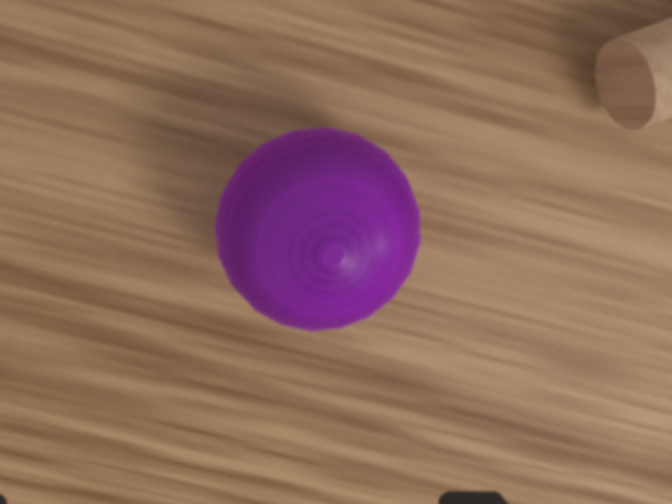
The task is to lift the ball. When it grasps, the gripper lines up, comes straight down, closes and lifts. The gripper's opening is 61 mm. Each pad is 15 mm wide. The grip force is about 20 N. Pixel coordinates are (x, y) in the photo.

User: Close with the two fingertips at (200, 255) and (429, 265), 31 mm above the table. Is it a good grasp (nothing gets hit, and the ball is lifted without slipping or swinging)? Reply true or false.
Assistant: true
